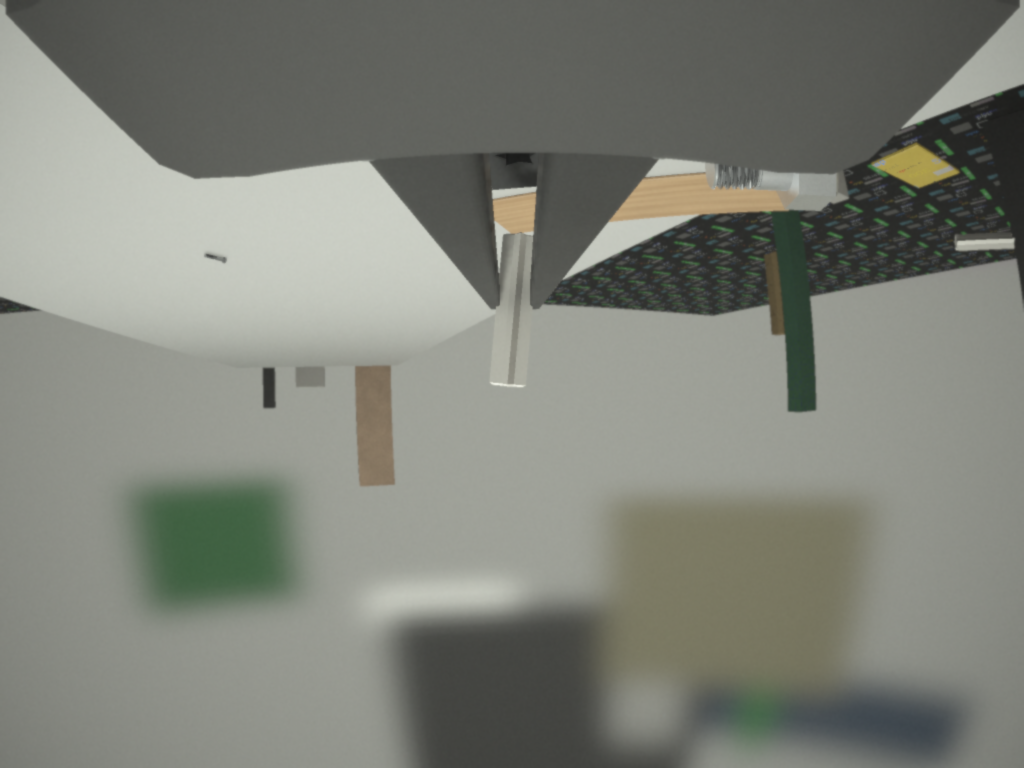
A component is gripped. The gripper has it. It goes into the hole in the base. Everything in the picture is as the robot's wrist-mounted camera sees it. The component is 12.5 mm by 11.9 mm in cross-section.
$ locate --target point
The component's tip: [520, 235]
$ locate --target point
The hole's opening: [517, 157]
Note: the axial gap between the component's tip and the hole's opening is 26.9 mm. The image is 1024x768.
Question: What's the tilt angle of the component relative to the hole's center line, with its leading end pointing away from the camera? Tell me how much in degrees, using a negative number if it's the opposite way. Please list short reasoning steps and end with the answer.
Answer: If it were straight, the component would be seen about 72° from end-on
It's seen about 74° from end-on
Its back end leans 74 - 72 = 2° away from the camera, so its leading end points towards the camera
Answer: -2
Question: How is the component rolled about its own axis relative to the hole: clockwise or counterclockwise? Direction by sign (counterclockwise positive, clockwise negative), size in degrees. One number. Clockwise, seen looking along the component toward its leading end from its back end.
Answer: -8
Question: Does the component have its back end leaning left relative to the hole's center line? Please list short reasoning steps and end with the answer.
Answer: Leading end at [520, 235]
50 mm back along its center line: [508, 375]
If it were straight, that would be at [524, 376]
The difference has a component of 16.7 px left
At about 2.9 px/mm, that's 16.7 / 2.9 = 5.8 mm
Its back end leans asin(5.8 / 50) = 7° that way, so its leading end points right
Answer: Yes
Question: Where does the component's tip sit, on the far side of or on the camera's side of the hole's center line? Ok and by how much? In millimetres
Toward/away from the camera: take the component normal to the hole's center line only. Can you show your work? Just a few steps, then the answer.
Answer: Leading end at [520, 235], hole at [517, 157]
Gap along the axis ≈ 26.9 mm
Pushed straight in, it lands at [518, 168]
Its miss has a component of 11.7 px away from the camera
Scale that way ≈ 1.22 px/mm
Offset = 11.7 / 1.22 = 9.6 mm
Answer: 9.6 mm to the far side
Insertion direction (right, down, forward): [-0.03, -1.00, 0.02]
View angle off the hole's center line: 62°
